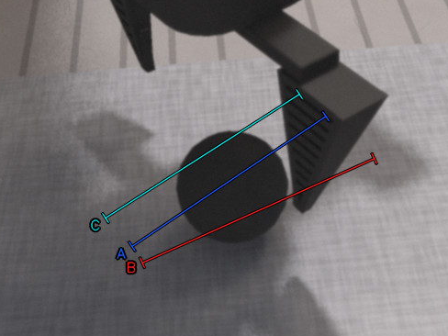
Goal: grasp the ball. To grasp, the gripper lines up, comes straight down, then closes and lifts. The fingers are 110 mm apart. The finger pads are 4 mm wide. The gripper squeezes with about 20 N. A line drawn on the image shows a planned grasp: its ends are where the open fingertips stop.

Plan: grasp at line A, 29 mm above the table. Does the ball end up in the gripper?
Yes.
